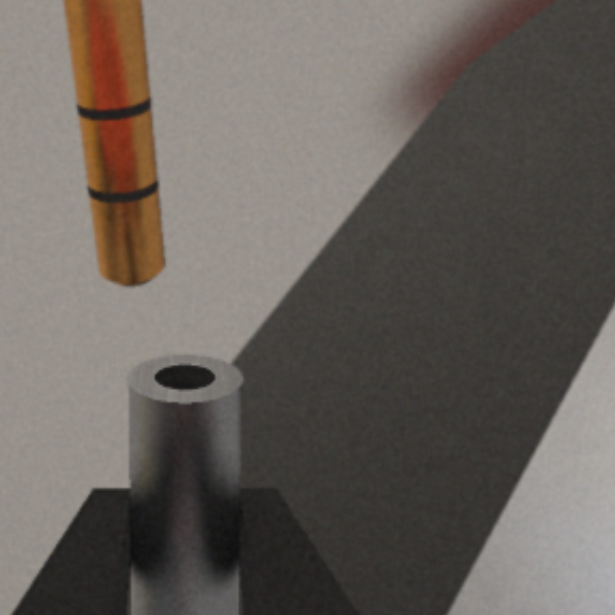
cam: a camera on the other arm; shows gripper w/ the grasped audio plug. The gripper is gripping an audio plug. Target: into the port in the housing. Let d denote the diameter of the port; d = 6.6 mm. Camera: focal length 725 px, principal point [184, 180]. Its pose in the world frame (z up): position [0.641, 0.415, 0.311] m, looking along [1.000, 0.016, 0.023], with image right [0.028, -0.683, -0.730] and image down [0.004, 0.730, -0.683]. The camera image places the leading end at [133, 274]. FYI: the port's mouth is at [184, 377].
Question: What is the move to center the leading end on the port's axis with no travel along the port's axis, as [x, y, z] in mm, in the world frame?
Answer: [7.0, -4.0, -2.7]

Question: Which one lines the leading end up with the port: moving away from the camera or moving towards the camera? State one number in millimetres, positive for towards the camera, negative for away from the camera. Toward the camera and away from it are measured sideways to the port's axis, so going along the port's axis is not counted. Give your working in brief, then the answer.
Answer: Leading end at [133, 274], port at [184, 377]
Gap along the axis ≈ 13.3 mm
Pushed straight in, it lands at [134, 406]
Its miss has a component of 28.5 px towards the camera
Scale that way ≈ 4.24 px/mm
Offset = 28.5 / 4.24 = 6.7 mm
=> -6.7

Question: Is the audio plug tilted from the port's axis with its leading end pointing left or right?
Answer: right

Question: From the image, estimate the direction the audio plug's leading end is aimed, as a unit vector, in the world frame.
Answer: [0.41, 0.63, -0.66]

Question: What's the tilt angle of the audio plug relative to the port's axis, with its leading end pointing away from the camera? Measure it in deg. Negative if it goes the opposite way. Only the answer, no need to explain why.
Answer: 15

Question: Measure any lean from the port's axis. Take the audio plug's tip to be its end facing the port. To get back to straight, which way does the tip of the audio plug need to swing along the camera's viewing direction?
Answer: Toward the camera

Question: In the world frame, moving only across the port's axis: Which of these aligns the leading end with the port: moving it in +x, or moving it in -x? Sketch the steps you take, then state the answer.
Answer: Move right ≈ 5.2 mm, along [0.06, -0.69, -0.72]
Move away from the camera ≈ 6.7 mm, along [0.99, -0.07, 0.15]
x: 5.2 × 0.06 + 6.7 × 0.99 = 6.9 mm
=> +x
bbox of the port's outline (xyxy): [154, 365, 215, 390]
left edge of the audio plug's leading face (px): [109, 276]
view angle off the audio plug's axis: 59°
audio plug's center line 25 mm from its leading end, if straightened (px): [130, 4]
